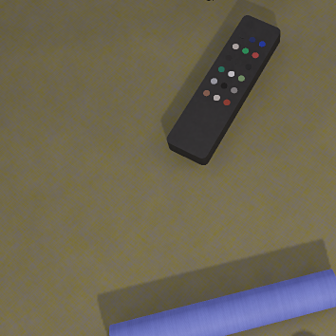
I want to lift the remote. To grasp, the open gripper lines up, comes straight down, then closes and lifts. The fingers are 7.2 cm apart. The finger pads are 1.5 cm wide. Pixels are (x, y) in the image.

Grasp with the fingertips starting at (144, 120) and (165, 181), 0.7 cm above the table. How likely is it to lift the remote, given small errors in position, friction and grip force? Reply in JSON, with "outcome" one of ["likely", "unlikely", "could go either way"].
{"outcome": "unlikely"}
